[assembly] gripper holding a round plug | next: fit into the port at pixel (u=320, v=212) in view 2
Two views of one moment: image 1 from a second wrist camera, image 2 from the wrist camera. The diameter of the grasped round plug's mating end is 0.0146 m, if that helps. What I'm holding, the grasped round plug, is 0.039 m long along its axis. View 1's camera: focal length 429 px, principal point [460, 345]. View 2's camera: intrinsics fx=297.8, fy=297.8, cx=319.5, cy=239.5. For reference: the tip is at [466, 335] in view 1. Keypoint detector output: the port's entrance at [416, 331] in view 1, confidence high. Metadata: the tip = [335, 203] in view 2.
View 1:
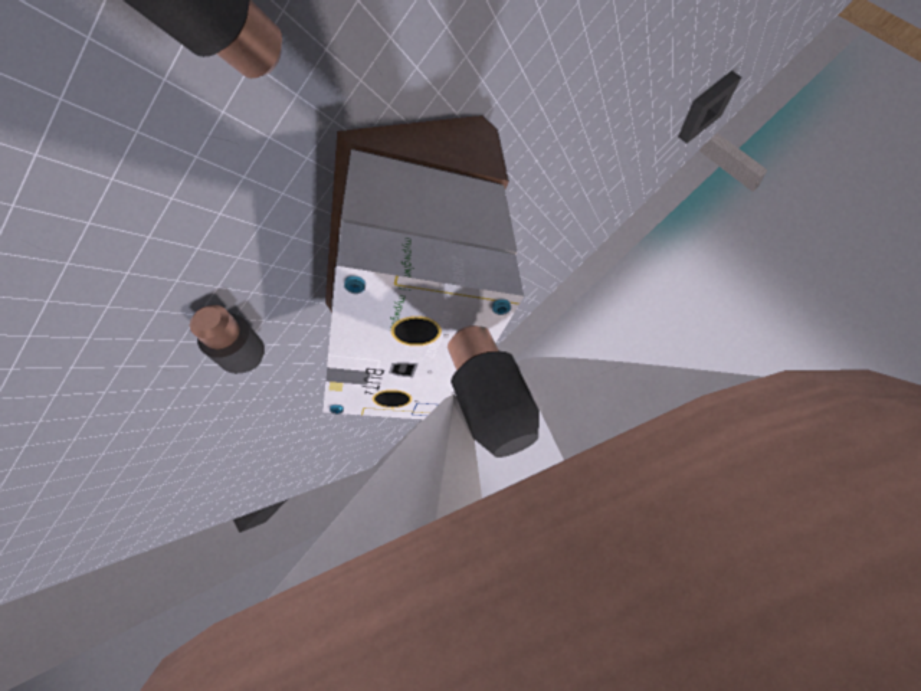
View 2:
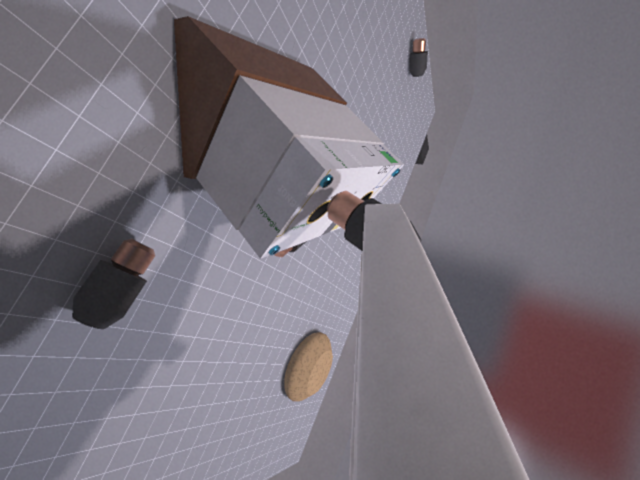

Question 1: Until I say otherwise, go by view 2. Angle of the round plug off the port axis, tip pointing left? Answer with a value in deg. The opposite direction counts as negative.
13
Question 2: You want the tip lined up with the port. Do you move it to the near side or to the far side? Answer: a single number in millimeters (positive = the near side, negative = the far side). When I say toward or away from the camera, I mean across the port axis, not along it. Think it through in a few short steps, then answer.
View 2: tip at [335, 203], port at [320, 212]
View 1: tip at [466, 335], port at [416, 331]
Let g be the gap along the axis, d the offset away from view 2's camera, and s the offset to the right in view 2
s ≈ 8.0 mm
In view 2 it looks 1.3 mm out along the axis: 0.96 g + 0.29 d - 0.01 s = 1.3
In view 1 it looks 15.9 mm across the axis (right is positive): -0.66 d + 0.75 s = 15.9
Solving: g = 6.0 mm, d = -15.0 mm
Final answer: -15.0
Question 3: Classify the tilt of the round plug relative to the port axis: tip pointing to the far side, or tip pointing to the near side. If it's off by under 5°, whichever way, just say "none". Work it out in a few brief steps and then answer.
Tip at [335, 203]
10 mm back along its center line: [352, 214]
If it were straight, that would be at [349, 219]
The difference has a component of 0.9 px to the near side
At about 0.51 px/mm, that's 0.9 / 0.51 = 1.8 mm
Its back end leans asin(1.8 / 10) = 10° that way, so its tip points to the far side
Final answer: far side
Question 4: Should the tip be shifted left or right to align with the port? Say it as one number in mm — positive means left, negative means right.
8.0
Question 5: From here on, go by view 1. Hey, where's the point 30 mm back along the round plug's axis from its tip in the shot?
[503, 417]
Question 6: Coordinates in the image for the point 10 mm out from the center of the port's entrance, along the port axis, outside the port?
[416, 356]
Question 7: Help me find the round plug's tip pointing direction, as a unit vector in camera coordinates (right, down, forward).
[-0.34, -0.79, 0.51]
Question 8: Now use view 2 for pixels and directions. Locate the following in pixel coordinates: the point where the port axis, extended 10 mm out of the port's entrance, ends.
[333, 227]
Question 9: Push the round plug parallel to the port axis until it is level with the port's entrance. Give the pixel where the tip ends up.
[326, 193]
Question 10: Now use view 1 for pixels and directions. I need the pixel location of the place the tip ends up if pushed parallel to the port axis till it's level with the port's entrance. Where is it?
[465, 320]
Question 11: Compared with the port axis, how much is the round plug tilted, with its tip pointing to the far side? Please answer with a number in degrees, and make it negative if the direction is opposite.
-2
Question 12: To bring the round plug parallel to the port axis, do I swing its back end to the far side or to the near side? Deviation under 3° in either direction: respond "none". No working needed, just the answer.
none
